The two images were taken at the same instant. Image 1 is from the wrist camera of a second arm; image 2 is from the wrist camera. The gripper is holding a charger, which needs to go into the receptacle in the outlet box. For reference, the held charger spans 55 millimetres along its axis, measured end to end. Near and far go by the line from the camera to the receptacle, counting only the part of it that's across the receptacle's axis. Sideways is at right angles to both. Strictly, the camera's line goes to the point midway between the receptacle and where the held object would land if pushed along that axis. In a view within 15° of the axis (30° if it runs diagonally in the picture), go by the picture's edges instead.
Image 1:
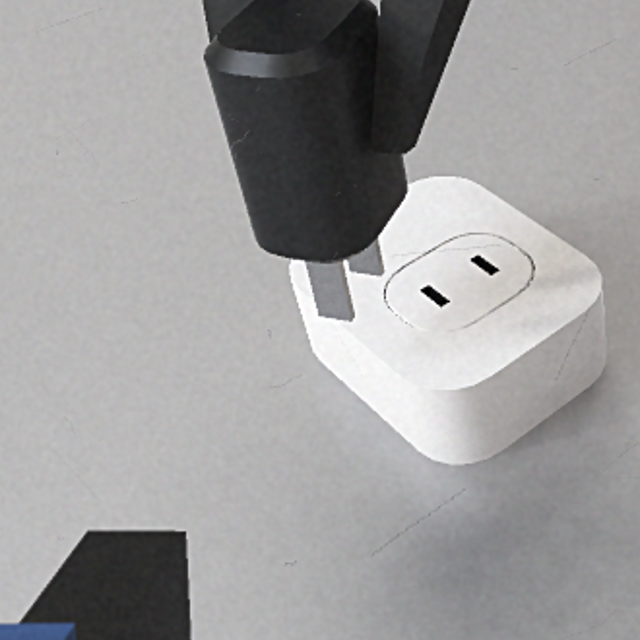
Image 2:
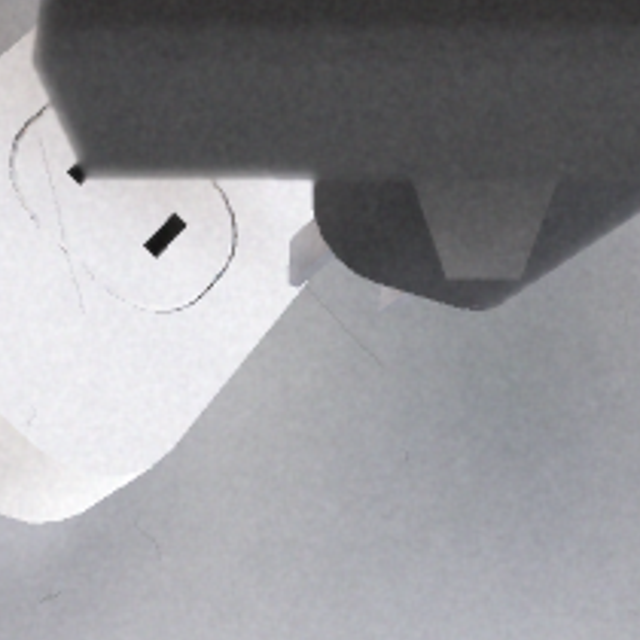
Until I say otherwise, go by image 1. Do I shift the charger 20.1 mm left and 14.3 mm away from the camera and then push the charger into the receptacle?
Not yet. That move goes the wrong way. Swing the charger's tail end 2° toward the camera, pivoting on its tip. Twist it 31° clockwise, as seen from its tail end. Move the charger 20.1 mm right and 14.3 mm away from the camera. Then push it straight in.
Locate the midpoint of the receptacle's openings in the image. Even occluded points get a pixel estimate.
(460, 280)
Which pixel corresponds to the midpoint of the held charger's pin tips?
(352, 295)
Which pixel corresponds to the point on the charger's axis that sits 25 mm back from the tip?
(327, 180)
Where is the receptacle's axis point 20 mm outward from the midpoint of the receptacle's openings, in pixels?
(446, 202)
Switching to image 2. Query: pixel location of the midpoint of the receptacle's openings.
(128, 199)
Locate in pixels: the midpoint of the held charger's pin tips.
(339, 278)
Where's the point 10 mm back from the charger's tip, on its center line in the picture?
(380, 244)
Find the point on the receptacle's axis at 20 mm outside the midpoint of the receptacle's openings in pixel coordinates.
(200, 126)
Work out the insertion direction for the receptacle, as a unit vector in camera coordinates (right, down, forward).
[-0.57, 0.30, 0.77]
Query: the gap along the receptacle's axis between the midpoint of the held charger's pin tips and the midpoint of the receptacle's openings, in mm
14.6 mm
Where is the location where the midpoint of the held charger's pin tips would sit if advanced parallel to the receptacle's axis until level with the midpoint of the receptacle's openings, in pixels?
(281, 320)
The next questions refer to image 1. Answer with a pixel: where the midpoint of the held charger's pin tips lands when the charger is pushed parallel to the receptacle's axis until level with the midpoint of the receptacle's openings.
(367, 351)
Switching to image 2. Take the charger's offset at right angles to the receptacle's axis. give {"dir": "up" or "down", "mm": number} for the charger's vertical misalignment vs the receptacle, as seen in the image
{"dir": "down", "mm": 24.0}
